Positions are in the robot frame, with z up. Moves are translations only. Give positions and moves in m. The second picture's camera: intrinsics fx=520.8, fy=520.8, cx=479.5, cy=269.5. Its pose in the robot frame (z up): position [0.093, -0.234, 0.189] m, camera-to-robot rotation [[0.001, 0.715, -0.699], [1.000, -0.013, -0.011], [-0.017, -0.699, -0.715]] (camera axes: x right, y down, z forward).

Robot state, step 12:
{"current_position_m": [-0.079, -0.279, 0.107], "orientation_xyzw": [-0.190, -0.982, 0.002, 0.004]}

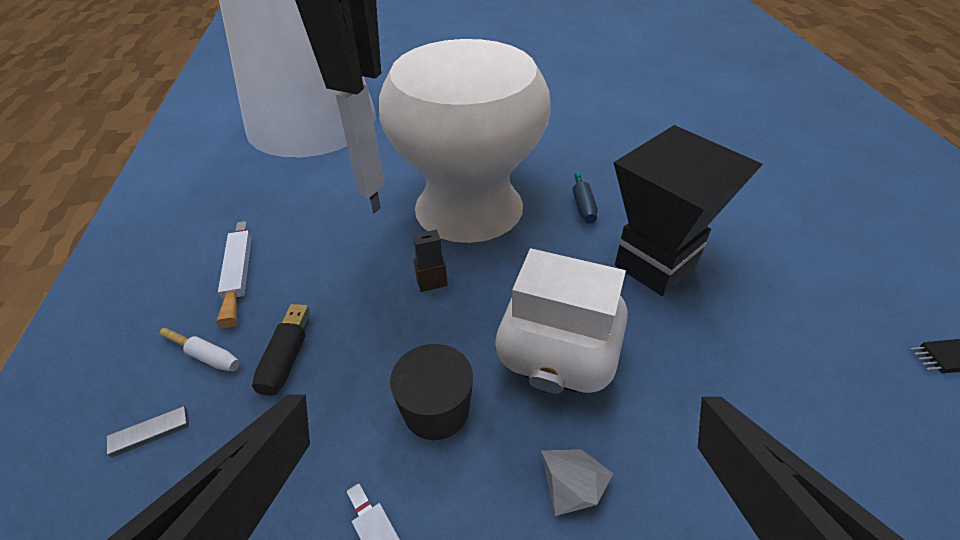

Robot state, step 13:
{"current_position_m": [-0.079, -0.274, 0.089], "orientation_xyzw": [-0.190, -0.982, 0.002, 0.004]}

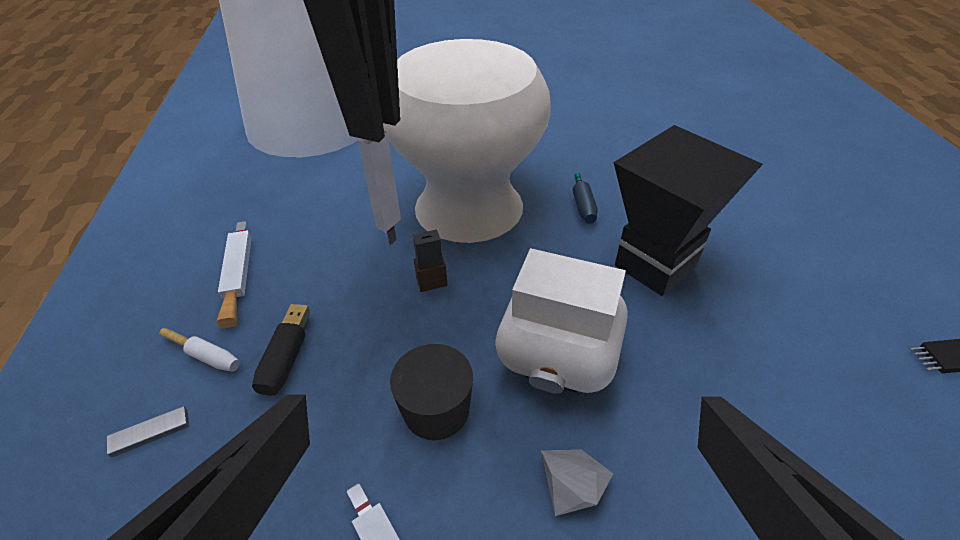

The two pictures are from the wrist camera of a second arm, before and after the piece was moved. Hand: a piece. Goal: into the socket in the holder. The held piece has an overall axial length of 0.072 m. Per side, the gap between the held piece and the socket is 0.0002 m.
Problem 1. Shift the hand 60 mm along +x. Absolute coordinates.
[-0.019, -0.274, 0.089]
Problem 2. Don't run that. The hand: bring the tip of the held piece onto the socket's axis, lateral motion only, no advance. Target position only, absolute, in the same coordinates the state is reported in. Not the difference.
[-0.083, -0.259, 0.089]
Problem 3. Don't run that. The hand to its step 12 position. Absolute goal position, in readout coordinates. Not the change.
[-0.079, -0.279, 0.107]
